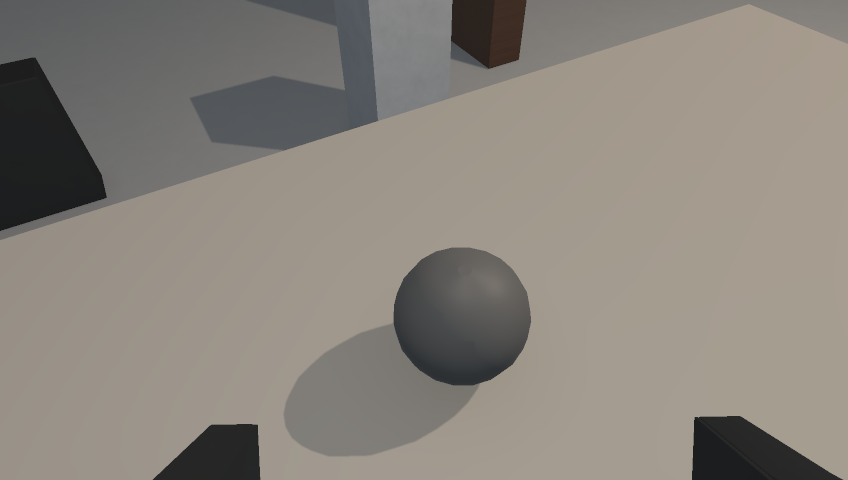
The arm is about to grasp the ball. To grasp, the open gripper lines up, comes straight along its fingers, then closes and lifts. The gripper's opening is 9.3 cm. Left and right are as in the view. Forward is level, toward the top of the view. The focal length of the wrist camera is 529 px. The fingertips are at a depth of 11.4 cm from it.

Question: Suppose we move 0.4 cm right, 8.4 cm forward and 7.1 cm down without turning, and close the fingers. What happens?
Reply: It's held firmly, and lifts cleanly.
